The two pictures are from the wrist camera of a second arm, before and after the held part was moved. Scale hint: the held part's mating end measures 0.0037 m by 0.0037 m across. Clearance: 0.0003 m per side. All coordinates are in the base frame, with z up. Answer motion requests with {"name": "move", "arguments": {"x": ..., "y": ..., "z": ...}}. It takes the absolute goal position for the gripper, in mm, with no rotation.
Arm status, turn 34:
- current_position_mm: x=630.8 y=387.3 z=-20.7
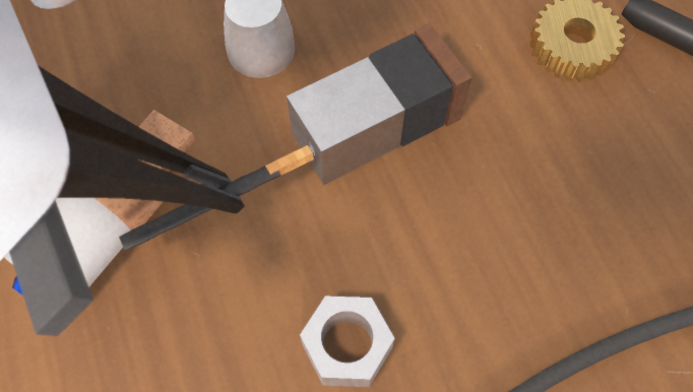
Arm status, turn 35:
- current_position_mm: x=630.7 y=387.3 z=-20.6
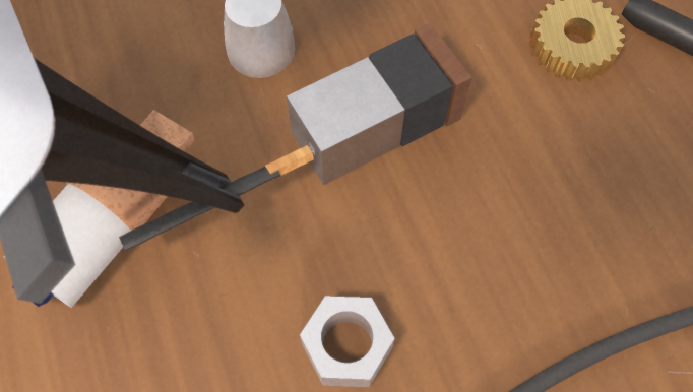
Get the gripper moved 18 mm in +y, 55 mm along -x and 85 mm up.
{"name": "move", "arguments": {"x": 575.7, "y": 405.3, "z": 64.4}}
